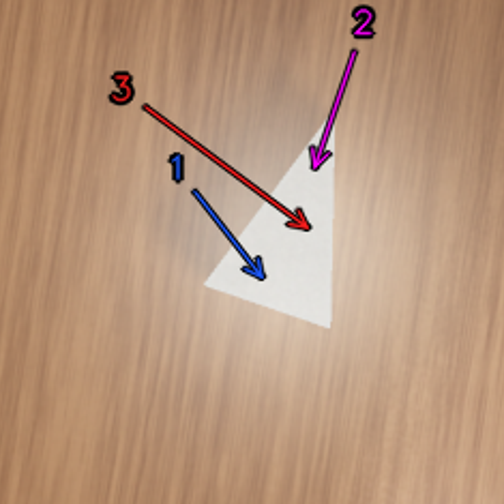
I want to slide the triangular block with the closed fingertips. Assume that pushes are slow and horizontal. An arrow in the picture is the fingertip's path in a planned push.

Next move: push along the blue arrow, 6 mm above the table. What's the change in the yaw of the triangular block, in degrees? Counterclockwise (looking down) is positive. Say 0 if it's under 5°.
34
